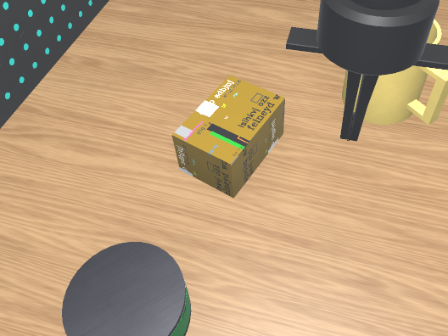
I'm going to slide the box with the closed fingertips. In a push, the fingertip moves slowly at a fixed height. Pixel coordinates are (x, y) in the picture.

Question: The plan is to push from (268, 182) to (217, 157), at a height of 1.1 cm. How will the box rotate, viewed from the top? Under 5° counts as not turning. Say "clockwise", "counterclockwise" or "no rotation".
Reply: clockwise
